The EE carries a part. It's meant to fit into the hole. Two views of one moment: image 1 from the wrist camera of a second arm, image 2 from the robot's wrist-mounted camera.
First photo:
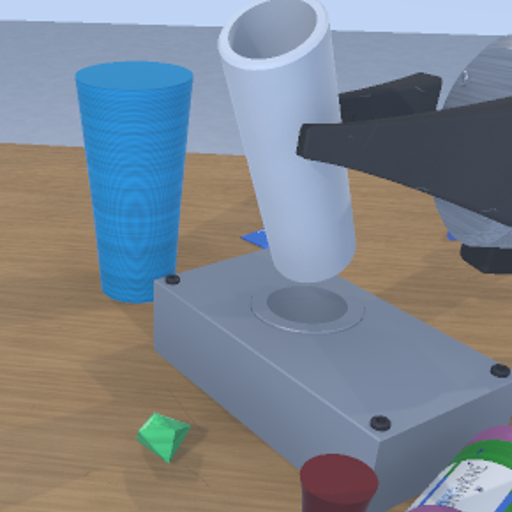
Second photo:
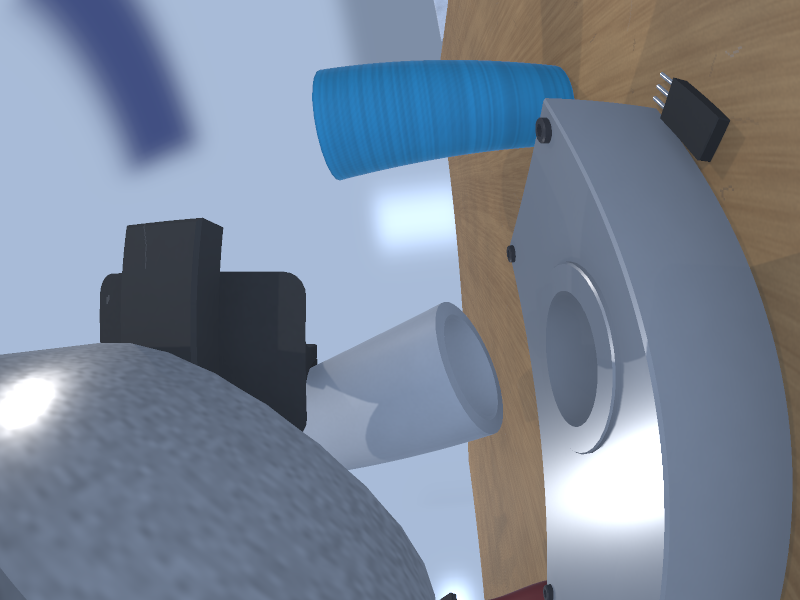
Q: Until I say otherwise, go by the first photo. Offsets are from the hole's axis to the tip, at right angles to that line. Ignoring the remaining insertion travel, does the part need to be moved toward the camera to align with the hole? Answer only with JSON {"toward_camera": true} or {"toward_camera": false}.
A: {"toward_camera": true}
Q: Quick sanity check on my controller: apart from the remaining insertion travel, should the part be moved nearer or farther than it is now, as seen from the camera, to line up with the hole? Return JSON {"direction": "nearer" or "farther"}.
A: {"direction": "nearer"}
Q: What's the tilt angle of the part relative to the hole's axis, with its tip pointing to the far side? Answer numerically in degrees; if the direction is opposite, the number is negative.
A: 27
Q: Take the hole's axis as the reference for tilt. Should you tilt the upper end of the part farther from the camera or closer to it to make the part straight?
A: farther
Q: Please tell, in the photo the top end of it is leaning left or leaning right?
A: left
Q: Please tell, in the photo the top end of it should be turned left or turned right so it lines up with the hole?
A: right
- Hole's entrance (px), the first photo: (306, 303)
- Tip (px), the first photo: (313, 249)
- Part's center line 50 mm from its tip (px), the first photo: (294, 145)
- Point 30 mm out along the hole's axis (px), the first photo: (316, 229)
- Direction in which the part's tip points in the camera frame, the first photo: [0.28, 0.47, 0.84]
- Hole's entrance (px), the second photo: (567, 359)
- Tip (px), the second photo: (473, 366)
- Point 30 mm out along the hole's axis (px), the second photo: (435, 375)
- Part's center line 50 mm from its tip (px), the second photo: (316, 422)
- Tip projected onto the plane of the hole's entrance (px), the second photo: (567, 354)
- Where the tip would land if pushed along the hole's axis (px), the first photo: (307, 302)
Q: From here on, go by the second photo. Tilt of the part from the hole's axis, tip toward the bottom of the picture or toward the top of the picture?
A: Up
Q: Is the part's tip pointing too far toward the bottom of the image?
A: No
